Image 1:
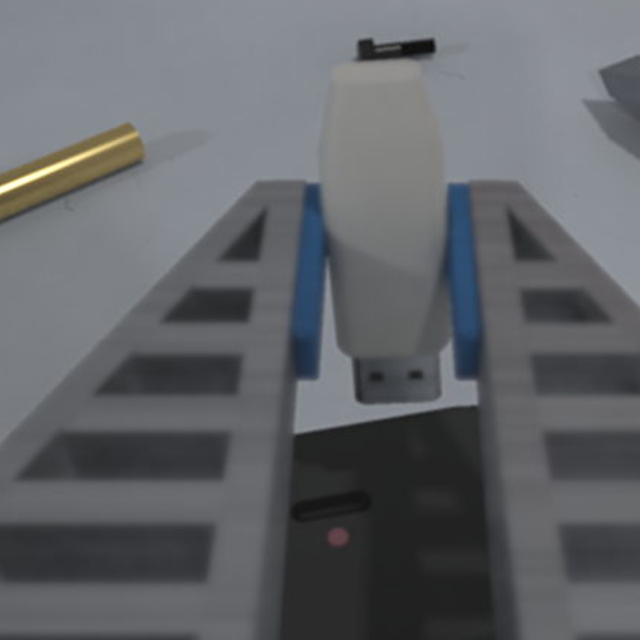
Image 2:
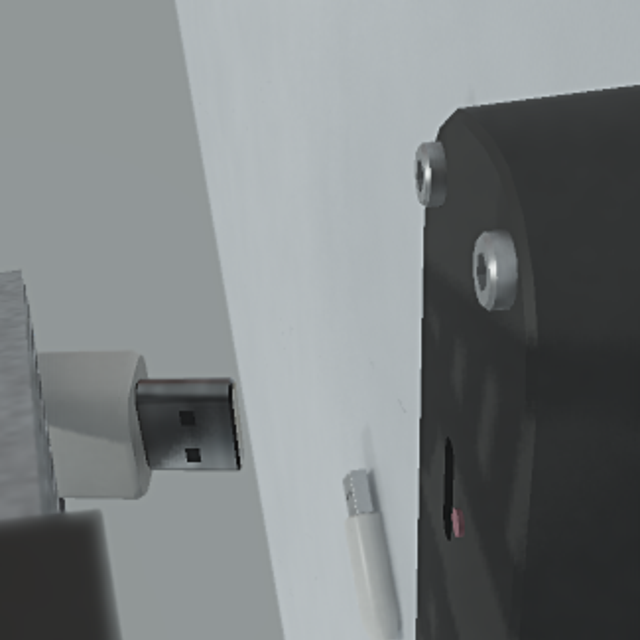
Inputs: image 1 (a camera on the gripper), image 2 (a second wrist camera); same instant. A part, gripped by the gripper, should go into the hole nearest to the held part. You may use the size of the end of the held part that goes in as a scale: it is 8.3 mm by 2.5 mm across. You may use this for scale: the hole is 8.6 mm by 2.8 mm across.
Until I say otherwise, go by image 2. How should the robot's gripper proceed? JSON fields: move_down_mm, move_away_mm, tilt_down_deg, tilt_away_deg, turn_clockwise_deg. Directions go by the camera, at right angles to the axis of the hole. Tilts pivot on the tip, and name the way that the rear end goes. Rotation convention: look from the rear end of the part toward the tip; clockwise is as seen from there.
{"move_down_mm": 5.9, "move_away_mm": 4.1, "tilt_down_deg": 5, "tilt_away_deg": -9, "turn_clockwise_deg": -12}
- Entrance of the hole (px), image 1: [331, 506]
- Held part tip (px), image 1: [398, 397]
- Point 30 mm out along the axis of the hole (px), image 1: [312, 281]
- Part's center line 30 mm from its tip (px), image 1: [377, 95]
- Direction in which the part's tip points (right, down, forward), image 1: [0.06, 0.88, 0.47]
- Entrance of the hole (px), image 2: [448, 489]
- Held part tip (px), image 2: [238, 425]
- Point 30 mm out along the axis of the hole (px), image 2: [45, 519]
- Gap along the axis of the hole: 14.8 mm
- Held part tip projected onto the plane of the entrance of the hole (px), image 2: [452, 407]
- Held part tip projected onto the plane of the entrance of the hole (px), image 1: [399, 496]
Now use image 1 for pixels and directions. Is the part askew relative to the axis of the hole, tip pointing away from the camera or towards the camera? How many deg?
Towards, 10.0 degrees
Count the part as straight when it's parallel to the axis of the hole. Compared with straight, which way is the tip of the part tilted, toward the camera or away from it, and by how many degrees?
Toward the camera, 10.0°
